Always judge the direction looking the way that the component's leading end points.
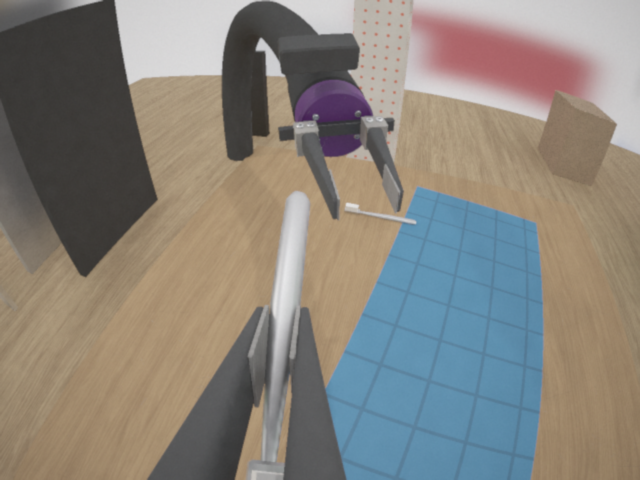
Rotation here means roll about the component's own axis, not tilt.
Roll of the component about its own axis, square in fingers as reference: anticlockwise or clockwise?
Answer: clockwise
